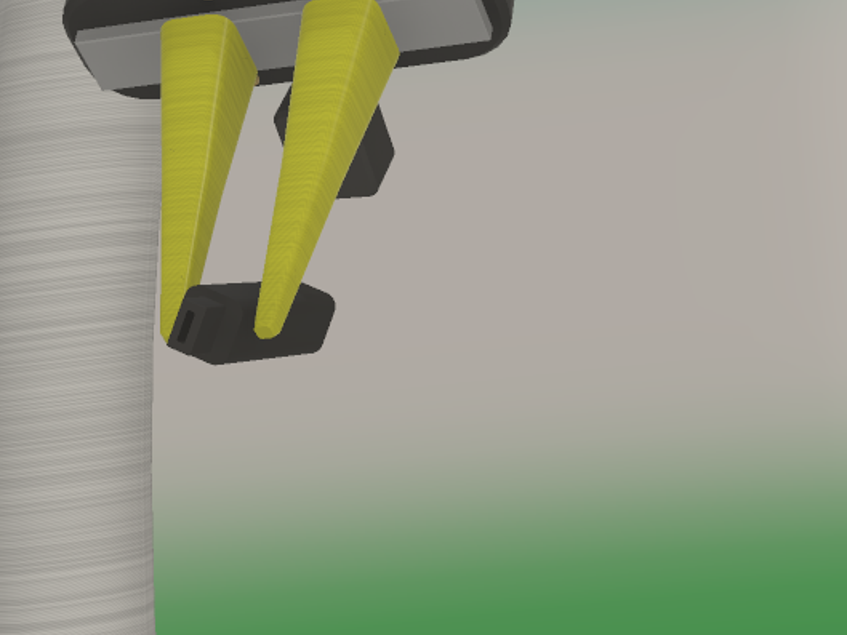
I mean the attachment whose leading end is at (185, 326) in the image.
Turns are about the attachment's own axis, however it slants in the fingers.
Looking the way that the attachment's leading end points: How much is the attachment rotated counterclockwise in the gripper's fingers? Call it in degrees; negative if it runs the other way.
+27

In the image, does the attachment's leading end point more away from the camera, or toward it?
toward

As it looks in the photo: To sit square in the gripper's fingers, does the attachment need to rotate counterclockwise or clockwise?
counterclockwise
